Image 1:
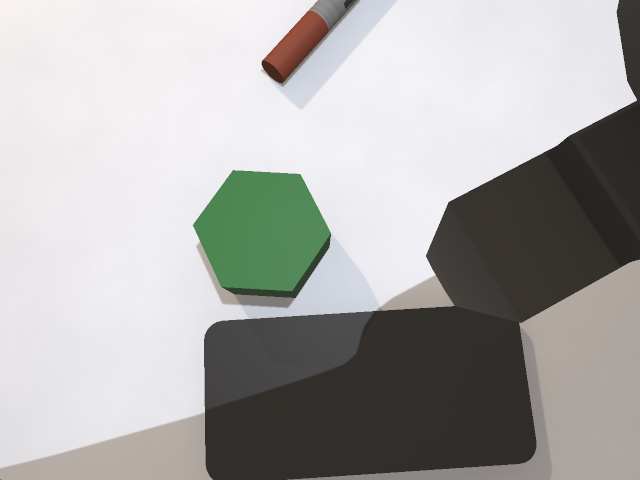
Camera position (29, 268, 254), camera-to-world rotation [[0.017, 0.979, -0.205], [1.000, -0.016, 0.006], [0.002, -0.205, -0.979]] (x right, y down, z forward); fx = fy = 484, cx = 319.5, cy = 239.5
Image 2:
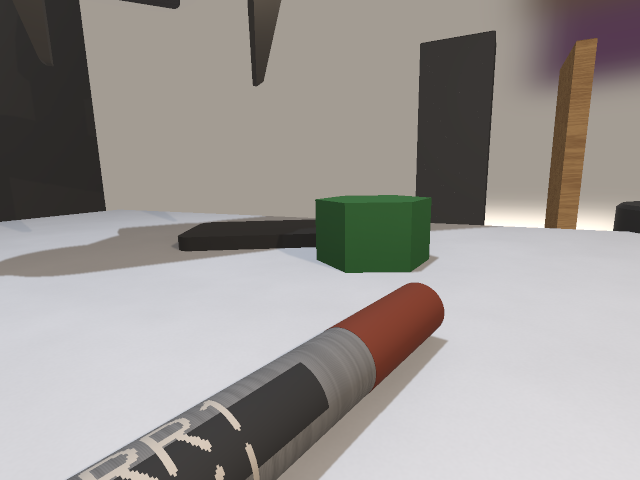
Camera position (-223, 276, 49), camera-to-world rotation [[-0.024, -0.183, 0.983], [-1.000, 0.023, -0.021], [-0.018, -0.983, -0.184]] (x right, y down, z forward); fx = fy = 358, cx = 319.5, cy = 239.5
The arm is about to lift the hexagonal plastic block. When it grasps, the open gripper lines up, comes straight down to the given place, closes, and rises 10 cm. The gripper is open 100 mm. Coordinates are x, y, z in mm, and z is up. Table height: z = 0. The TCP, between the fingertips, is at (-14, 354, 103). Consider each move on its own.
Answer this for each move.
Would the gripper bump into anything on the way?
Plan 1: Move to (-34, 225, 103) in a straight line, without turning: No
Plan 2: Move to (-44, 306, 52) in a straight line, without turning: No
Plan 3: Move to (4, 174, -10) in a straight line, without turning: Yes
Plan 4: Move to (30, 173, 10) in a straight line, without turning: Yes
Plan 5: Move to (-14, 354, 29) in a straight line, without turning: No
